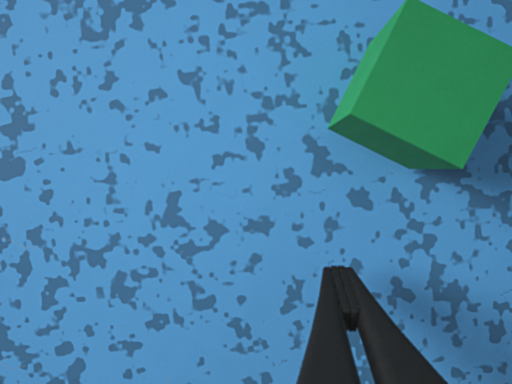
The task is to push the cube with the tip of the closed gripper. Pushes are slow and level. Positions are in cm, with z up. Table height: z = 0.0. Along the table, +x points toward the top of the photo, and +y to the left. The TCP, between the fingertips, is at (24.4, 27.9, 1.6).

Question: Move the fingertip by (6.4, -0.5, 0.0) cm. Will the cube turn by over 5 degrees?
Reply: Yes.

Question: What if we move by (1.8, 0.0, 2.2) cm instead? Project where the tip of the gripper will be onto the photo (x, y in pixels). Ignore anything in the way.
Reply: (355, 230)

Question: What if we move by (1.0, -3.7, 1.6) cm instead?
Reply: (487, 257)

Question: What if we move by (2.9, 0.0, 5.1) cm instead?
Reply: (402, 195)
